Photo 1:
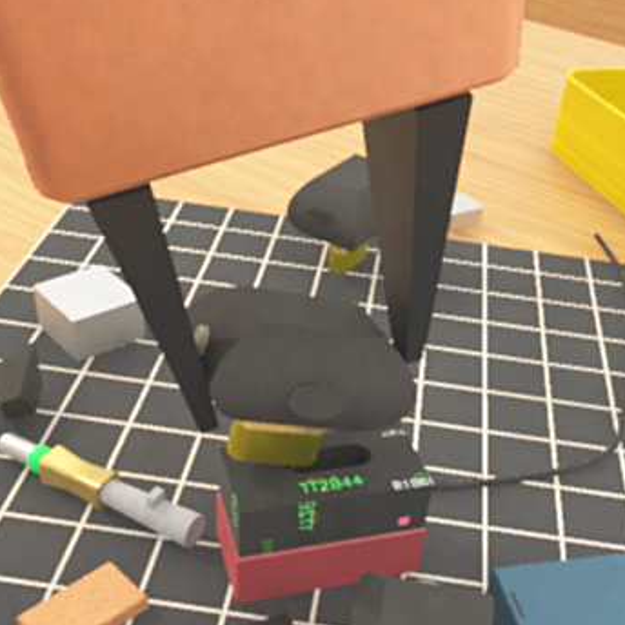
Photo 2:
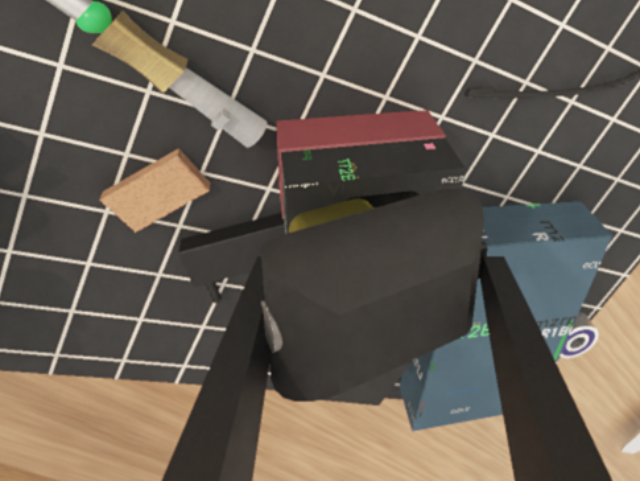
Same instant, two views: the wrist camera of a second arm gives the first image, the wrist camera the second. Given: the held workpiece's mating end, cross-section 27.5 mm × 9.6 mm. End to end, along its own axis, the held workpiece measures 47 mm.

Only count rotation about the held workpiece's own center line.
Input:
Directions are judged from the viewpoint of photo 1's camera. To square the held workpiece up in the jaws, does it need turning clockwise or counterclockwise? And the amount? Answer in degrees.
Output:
1° counterclockwise

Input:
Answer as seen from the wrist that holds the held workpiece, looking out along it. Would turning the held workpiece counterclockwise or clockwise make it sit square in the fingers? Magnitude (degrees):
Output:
1° counterclockwise

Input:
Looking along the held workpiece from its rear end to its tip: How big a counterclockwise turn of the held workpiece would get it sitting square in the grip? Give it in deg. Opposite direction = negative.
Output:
1
